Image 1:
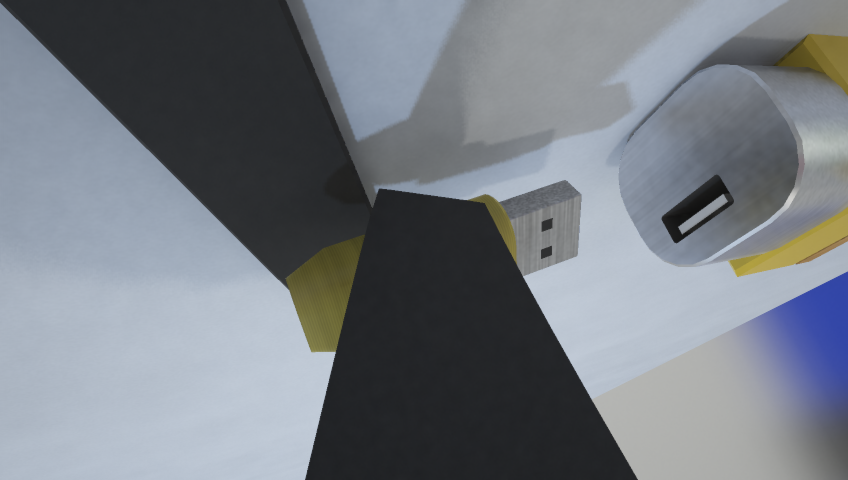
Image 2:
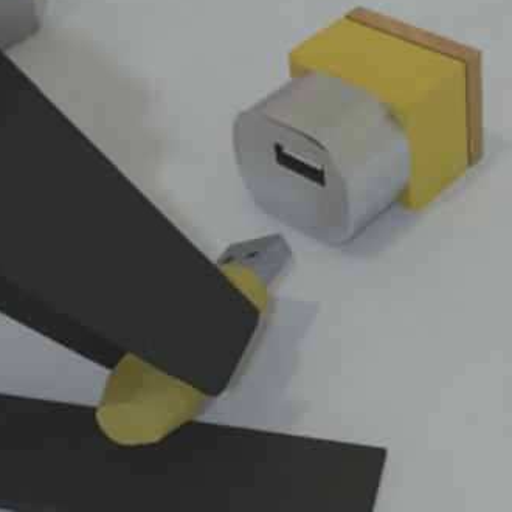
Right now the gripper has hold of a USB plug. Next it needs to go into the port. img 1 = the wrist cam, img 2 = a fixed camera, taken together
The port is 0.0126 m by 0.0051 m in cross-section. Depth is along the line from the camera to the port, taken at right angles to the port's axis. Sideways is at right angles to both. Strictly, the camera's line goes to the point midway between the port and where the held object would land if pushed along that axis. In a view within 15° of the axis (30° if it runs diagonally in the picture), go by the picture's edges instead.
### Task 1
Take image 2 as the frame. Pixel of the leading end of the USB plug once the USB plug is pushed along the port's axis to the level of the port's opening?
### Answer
[327, 196]

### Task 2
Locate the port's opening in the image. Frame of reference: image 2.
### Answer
[299, 164]

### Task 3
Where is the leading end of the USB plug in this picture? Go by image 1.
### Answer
[572, 218]

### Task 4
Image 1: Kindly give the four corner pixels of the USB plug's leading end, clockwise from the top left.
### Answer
[565, 178], [582, 194], [578, 256], [563, 240]

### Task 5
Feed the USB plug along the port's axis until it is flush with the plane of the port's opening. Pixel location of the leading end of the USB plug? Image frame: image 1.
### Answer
[654, 208]

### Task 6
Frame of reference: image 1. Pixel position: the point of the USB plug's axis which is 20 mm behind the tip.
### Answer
[451, 261]

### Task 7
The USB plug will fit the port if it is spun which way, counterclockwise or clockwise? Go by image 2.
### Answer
clockwise

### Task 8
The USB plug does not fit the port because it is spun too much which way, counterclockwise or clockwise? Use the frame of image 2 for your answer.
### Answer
counterclockwise

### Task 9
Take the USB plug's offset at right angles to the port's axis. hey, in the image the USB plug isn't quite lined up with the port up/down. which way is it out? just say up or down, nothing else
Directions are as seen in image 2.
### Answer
down

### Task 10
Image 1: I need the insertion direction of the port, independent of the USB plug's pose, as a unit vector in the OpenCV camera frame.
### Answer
[0.88, -0.11, 0.46]

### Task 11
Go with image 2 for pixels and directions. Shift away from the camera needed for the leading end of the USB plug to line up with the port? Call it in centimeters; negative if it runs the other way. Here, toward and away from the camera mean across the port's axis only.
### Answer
0.11

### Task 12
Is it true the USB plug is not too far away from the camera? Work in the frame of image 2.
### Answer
Yes

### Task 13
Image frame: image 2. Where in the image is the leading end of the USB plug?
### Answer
[261, 248]

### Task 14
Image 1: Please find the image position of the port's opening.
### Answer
[695, 210]

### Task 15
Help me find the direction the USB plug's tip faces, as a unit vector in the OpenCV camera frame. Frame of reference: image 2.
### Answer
[0.39, -0.44, 0.81]

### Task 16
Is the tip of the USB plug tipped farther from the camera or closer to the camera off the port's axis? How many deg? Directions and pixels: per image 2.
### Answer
15° farther

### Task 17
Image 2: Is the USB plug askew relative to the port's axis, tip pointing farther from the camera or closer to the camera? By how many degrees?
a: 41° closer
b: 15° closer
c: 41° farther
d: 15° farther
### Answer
d

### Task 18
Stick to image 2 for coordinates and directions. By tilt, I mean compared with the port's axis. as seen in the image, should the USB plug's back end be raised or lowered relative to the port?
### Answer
it should be raised.

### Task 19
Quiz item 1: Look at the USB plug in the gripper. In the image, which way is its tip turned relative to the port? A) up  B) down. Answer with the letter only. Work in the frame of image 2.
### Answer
A

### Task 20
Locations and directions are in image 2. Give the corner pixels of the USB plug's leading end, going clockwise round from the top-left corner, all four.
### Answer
[229, 243], [281, 231], [293, 253], [241, 264]

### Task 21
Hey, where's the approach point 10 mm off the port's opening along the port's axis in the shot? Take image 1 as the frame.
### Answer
[648, 216]

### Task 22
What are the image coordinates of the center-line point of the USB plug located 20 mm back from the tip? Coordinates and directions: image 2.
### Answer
[205, 322]
